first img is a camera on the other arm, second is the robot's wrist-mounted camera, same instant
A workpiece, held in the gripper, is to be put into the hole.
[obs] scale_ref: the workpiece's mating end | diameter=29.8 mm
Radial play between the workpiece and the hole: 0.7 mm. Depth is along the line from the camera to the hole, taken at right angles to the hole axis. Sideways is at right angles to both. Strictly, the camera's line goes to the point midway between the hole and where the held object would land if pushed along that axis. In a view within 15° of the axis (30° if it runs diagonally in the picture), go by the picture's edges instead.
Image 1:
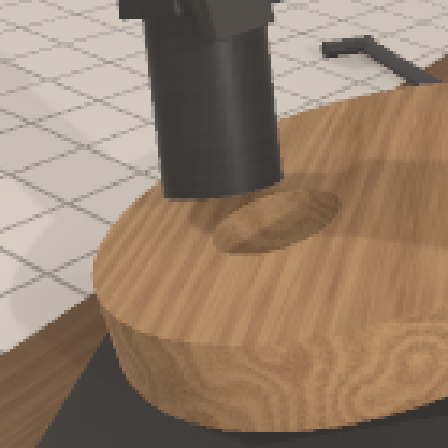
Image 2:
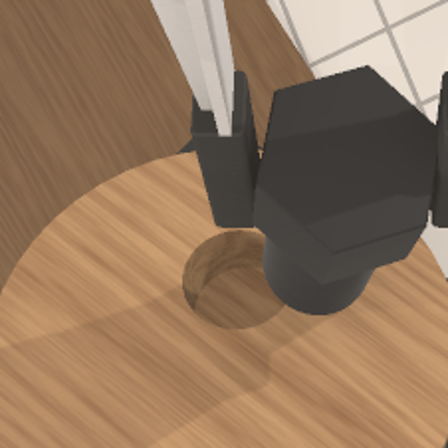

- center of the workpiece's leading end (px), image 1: (224, 186)
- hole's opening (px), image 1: (276, 220)
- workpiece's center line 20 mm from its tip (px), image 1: (215, 109)
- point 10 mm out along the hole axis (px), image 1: (266, 183)
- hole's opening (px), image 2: (237, 279)
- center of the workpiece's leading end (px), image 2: (316, 262)
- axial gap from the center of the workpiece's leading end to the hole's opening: 4.4 mm
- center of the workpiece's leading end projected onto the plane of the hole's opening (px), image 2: (317, 270)
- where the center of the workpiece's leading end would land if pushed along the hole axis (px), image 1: (228, 201)
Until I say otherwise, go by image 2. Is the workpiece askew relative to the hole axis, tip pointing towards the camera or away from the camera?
away
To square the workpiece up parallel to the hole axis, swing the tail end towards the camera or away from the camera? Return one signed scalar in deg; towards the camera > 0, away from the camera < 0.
-14
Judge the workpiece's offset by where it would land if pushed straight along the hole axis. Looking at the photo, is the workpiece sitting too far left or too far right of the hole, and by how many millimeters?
Too far right, 22.3 mm
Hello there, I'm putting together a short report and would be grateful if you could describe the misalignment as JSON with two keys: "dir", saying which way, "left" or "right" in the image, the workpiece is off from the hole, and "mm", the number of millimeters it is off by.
{"dir": "right", "mm": 22.3}
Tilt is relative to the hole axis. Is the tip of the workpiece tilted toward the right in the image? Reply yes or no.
no
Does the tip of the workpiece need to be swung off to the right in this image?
Yes.
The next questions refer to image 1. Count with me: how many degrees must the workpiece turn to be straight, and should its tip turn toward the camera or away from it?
12 degrees, away from the camera.
